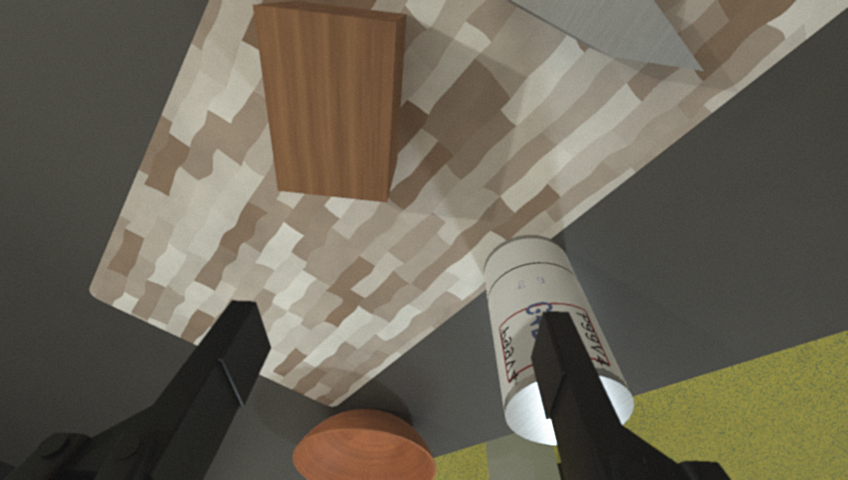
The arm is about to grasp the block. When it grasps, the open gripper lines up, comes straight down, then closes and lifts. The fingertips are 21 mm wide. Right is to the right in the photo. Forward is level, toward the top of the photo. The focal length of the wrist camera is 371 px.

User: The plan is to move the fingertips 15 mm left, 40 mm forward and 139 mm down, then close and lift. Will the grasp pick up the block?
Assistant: No
